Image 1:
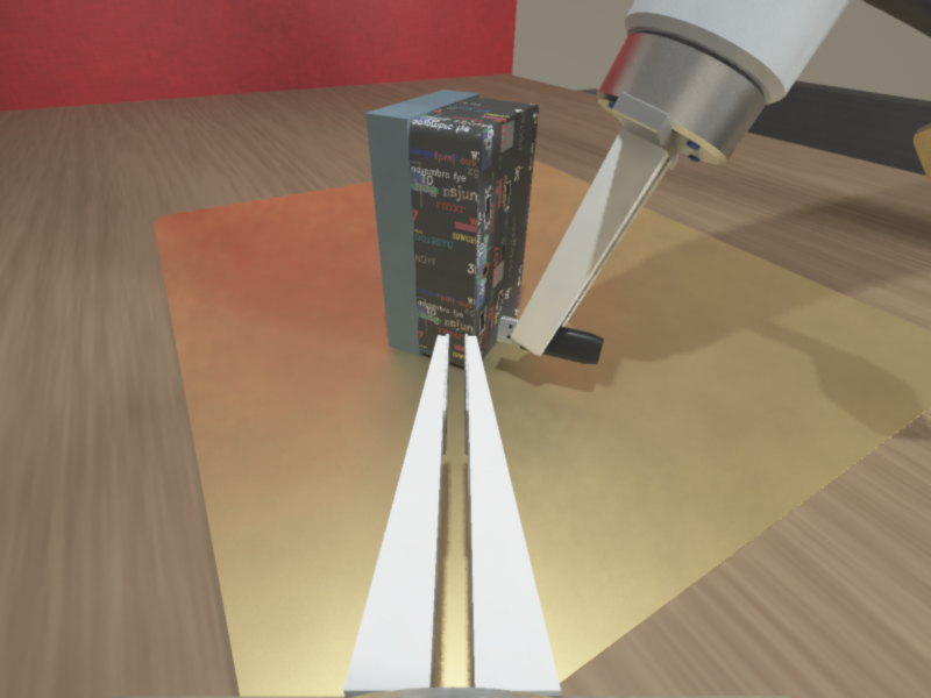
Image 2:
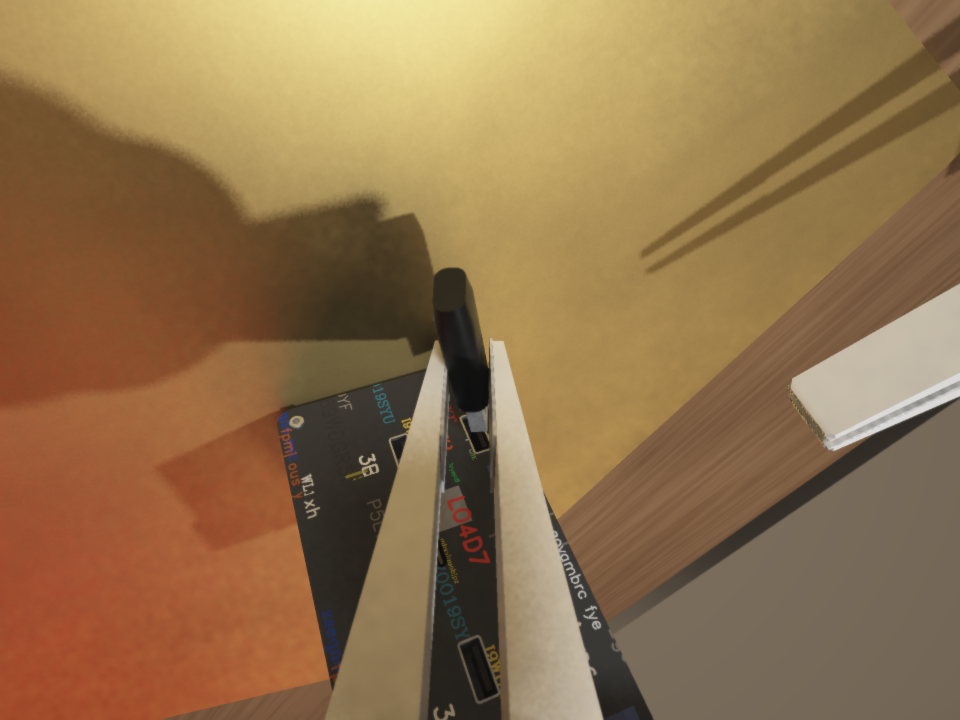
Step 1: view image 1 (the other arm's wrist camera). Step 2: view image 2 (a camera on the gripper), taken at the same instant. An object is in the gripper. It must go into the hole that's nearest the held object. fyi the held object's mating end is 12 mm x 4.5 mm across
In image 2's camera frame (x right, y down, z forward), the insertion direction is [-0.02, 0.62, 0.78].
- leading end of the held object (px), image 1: x=499, y=328
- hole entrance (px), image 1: x=482, y=321
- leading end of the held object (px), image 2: x=479, y=412
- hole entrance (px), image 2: x=476, y=432
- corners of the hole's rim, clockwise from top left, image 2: x=460, y=417, x=476, y=413, x=491, y=447, x=475, y=452
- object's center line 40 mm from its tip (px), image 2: x=456, y=317
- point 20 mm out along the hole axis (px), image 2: x=477, y=391
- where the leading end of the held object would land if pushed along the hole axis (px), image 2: x=478, y=431
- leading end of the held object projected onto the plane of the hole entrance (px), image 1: x=481, y=322

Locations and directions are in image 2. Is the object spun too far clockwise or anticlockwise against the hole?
clockwise

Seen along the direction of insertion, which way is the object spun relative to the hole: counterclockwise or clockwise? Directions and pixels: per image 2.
It's spun clockwise.

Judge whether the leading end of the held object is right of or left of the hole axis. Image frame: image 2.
right

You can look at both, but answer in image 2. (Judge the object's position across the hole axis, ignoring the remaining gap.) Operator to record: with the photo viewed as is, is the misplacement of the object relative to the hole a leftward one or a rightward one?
Rightward

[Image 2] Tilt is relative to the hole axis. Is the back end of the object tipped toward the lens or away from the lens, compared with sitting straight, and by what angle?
Toward the lens, 2°

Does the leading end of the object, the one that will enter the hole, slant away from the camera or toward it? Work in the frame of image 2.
away

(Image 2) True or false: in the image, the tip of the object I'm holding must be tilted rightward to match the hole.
False

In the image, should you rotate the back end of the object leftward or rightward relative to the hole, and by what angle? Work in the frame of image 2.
Rightward, 8°

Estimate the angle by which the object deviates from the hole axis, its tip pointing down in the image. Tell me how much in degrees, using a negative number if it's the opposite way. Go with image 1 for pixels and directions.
4

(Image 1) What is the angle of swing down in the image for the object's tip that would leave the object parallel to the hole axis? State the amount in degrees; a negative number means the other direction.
-4
